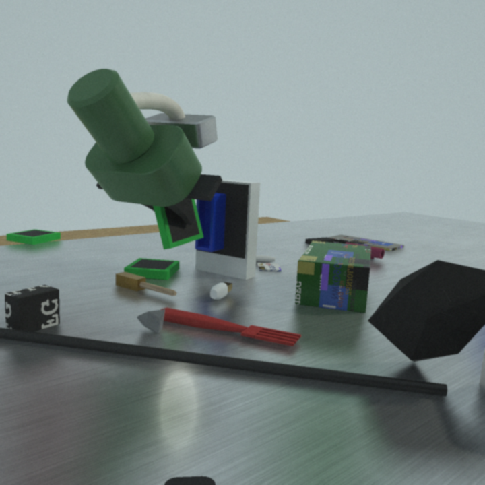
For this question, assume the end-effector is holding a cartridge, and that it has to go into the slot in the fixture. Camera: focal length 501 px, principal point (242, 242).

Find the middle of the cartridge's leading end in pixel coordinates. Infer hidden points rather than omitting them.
(195, 215)

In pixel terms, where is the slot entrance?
(204, 222)

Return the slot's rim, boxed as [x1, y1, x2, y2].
[197, 196, 211, 248]

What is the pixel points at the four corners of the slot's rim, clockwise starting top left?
(199, 196), (211, 198), (209, 248), (197, 246)

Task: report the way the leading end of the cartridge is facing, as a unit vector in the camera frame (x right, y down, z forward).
[0.56, -0.22, 0.80]

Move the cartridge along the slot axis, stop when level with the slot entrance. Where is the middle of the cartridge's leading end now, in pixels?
(200, 215)

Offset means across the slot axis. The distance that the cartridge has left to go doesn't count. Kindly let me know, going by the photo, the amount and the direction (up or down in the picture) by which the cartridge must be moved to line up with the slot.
Down, 7.9 mm

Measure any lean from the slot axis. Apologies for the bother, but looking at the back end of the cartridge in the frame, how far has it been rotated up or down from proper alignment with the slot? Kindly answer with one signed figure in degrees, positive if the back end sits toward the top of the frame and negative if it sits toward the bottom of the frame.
-5°

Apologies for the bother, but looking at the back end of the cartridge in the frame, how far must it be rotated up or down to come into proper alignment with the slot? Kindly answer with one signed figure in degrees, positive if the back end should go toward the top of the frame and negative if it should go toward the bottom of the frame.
+5°

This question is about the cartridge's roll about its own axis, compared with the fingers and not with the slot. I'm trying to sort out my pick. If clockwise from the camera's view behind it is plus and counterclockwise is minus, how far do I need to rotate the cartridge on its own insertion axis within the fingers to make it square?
15°

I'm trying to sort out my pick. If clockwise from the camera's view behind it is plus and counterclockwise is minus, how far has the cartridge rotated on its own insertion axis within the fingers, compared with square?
-15°

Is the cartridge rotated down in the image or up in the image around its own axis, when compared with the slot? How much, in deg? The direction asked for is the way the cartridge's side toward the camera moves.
Up, 15°

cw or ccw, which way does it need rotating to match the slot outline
cw

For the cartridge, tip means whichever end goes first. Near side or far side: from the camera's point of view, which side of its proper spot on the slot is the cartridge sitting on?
Far side
